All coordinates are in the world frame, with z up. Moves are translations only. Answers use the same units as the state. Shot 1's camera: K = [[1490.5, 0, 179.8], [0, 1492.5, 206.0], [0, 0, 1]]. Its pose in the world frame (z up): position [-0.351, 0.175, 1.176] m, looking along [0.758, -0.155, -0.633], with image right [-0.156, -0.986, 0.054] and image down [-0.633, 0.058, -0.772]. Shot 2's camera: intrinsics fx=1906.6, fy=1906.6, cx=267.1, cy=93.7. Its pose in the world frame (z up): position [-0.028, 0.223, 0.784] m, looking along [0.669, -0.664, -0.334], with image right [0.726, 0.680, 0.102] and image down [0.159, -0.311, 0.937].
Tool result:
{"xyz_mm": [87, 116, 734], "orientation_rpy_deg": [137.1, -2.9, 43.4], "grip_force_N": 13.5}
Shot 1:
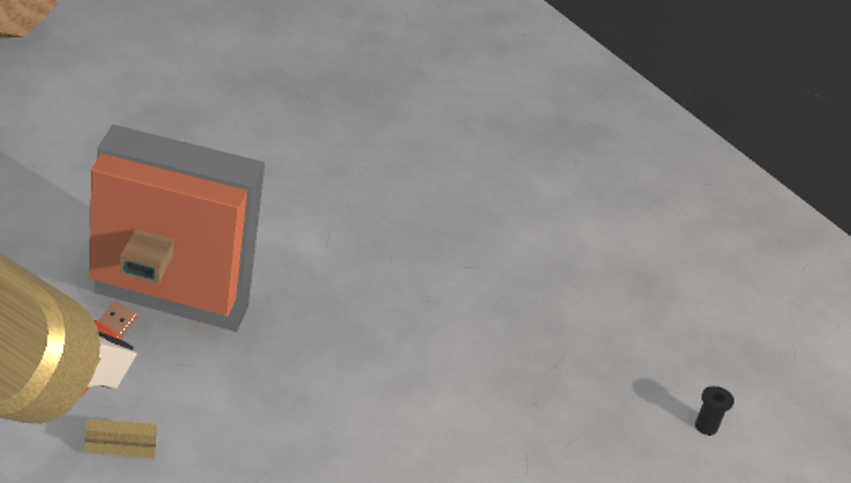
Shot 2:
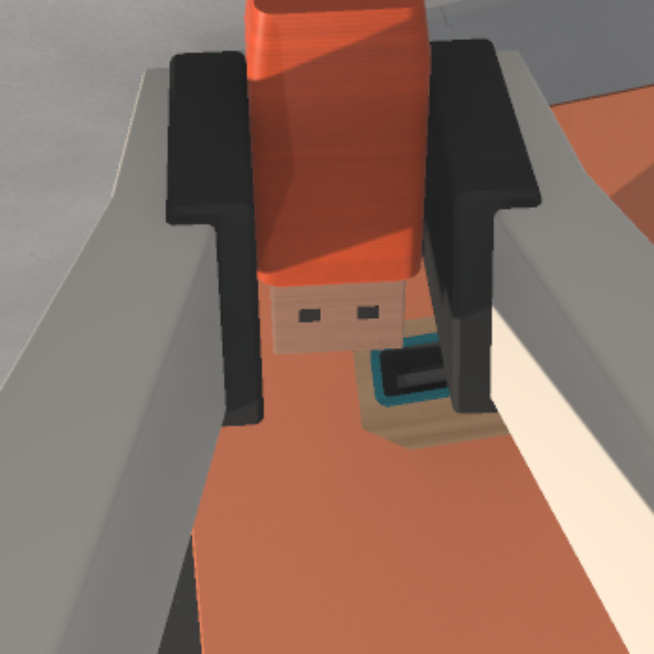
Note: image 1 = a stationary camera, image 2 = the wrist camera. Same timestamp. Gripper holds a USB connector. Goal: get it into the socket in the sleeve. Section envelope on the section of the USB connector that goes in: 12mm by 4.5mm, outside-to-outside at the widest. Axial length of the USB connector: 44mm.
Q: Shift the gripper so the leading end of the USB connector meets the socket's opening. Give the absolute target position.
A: [111, 107, 733]
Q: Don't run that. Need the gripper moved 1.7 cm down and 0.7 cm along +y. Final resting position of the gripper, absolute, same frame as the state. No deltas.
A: [87, 123, 717]
